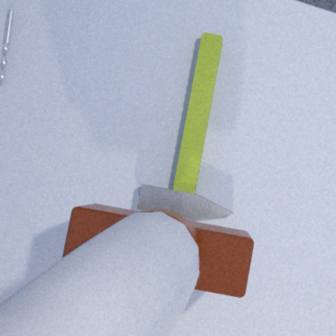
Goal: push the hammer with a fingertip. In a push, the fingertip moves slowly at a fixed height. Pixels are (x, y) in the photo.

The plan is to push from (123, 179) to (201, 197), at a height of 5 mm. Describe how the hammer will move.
It slides along with almost no turn.
